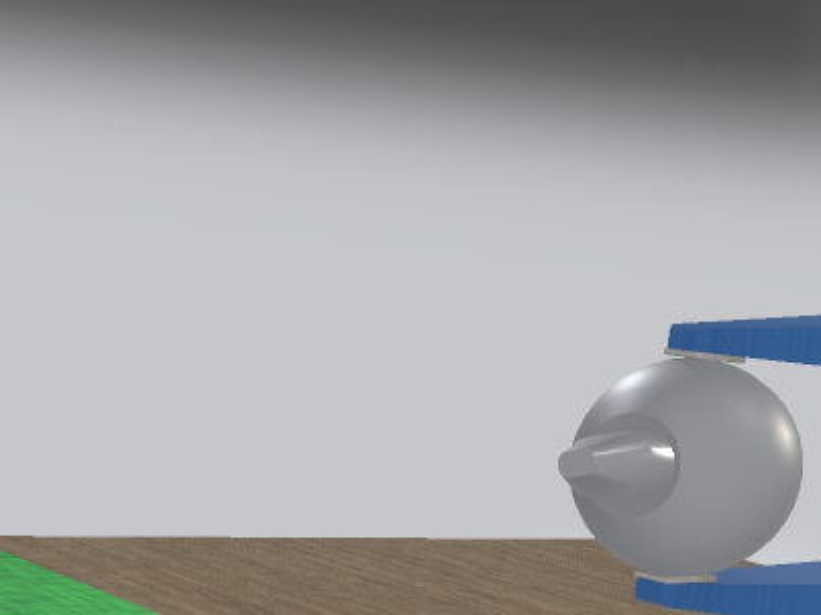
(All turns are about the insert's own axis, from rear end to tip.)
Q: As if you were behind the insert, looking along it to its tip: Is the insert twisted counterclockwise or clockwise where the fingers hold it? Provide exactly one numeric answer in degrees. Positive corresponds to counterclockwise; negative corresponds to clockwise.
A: -15

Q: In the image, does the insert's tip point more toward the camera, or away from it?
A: toward
